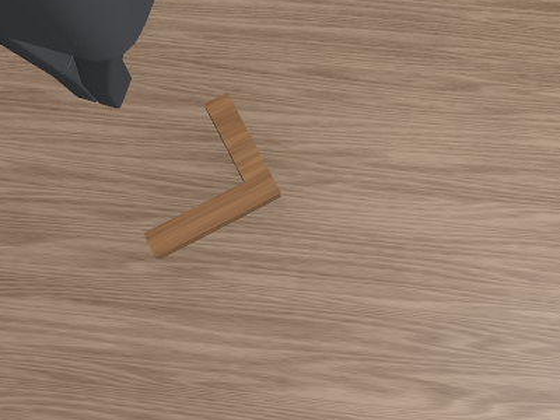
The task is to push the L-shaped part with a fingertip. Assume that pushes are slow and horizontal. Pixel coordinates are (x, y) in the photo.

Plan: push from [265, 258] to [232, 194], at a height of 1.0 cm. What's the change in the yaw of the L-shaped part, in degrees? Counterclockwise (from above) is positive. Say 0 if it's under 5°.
0
